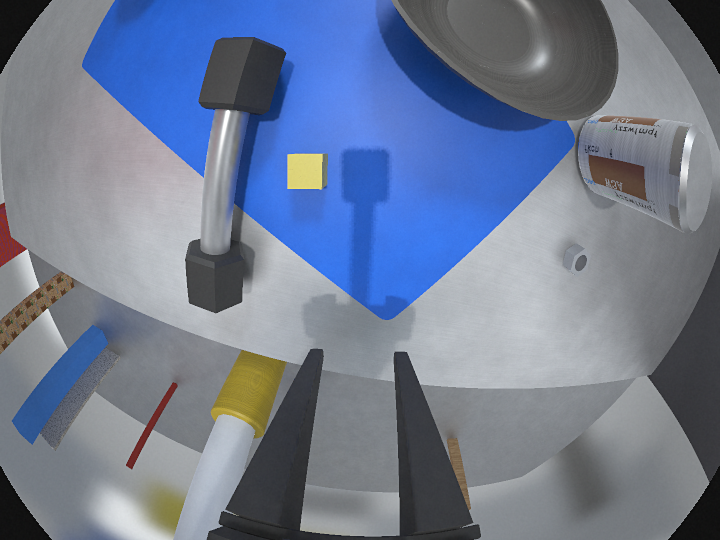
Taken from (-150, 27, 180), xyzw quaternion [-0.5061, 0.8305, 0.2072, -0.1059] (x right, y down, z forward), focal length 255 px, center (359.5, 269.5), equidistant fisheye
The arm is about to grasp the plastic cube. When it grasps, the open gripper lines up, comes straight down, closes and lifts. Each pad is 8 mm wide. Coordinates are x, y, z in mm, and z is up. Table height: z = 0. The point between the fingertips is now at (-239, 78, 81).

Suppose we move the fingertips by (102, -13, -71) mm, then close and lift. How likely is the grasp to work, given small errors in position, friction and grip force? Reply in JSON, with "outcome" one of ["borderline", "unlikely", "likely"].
{"outcome": "likely"}
